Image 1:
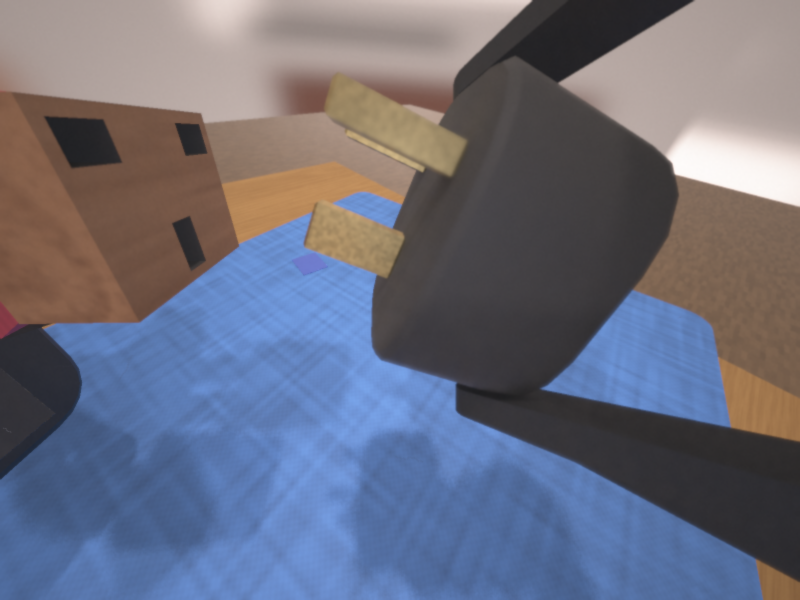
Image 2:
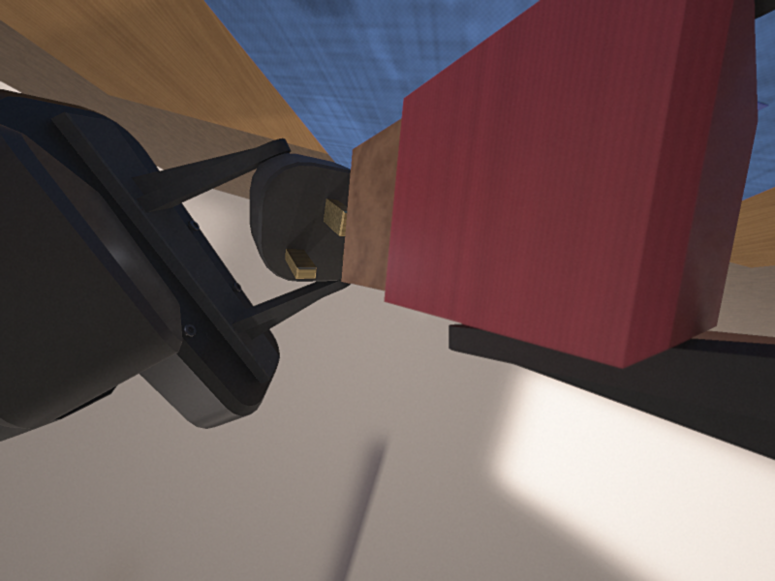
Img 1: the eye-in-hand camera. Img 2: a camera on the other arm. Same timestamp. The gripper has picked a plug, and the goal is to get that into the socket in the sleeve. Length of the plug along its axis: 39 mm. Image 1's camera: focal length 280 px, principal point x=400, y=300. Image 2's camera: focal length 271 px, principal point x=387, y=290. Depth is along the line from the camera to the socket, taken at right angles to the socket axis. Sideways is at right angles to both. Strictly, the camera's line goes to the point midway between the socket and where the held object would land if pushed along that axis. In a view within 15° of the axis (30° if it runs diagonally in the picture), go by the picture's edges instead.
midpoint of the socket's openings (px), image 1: x=174, y=202
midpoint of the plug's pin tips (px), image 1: x=323, y=178
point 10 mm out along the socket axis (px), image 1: x=233, y=203
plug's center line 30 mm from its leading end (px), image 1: x=481, y=247
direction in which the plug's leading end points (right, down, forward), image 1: [-0.92, -0.32, -0.24]
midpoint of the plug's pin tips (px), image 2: x=343, y=247
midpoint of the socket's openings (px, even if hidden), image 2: x=406, y=229
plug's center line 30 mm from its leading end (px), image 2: x=315, y=218
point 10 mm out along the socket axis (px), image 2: x=384, y=231
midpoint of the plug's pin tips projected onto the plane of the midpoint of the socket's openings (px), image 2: x=392, y=246
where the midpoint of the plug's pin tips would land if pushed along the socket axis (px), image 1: x=147, y=176
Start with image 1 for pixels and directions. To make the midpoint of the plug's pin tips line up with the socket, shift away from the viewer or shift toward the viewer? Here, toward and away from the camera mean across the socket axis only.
away
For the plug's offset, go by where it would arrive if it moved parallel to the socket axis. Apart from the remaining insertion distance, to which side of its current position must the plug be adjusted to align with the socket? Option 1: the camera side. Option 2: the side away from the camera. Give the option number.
2
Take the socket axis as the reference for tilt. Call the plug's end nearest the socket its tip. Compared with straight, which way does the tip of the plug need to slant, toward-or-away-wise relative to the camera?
Away from the camera
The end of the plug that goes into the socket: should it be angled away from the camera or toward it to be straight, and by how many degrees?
Away from the camera, 4°
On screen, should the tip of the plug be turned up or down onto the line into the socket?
down
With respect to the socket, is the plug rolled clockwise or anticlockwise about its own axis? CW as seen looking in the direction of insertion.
clockwise
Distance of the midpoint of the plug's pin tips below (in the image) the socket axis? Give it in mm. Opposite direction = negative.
-4.1
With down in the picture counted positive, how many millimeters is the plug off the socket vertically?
-4.1 mm
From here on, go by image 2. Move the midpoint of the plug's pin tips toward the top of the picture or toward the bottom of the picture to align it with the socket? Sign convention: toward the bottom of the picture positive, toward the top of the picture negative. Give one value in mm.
-4.0
